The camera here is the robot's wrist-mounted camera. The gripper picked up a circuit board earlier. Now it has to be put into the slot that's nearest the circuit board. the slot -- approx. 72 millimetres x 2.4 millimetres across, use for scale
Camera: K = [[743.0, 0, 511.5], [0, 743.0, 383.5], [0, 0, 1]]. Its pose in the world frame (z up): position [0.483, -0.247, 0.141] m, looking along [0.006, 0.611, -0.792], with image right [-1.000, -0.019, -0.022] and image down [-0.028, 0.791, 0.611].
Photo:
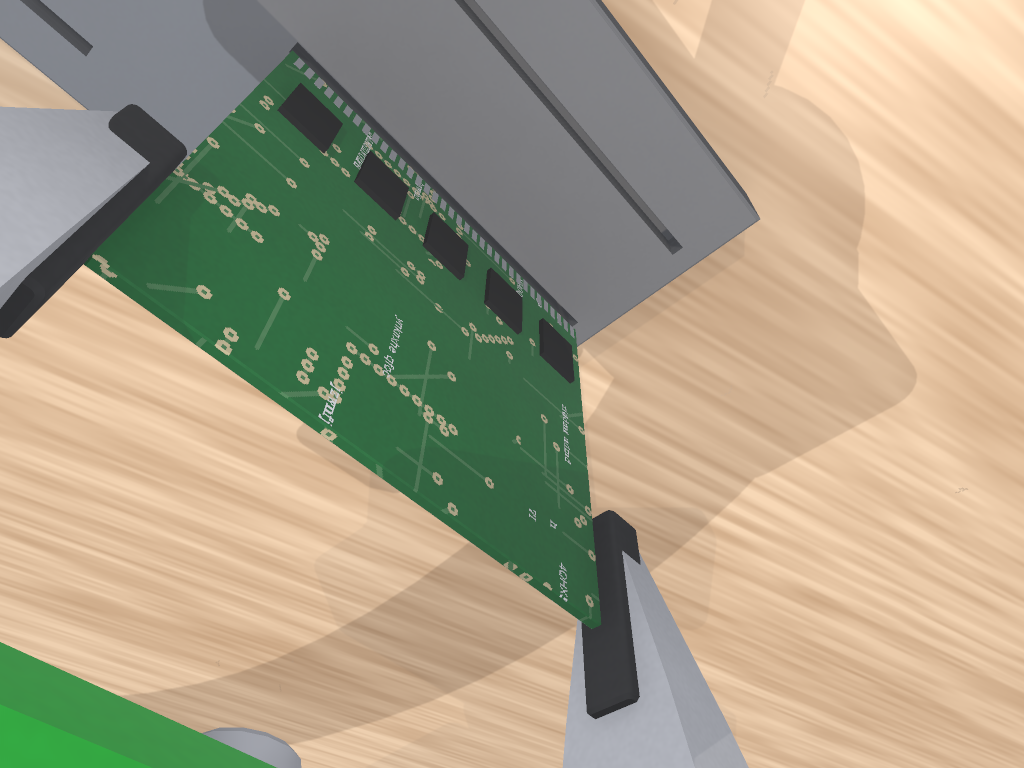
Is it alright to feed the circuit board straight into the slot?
Yes. It's lined up and straight, so guide it straight in.
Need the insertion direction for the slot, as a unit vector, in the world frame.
[0.00, 0.00, -1.00]
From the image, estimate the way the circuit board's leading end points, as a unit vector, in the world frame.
[0.00, 0.00, -1.00]
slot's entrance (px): (449, 202)
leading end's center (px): (447, 208)
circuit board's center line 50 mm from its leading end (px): (413, 374)
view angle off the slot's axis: 24.6°
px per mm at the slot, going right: 5.5
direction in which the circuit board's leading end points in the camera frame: [0.02, -0.61, 0.79]
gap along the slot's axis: 2.7 mm
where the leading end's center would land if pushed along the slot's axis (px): (449, 202)
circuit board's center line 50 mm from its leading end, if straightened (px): (412, 374)
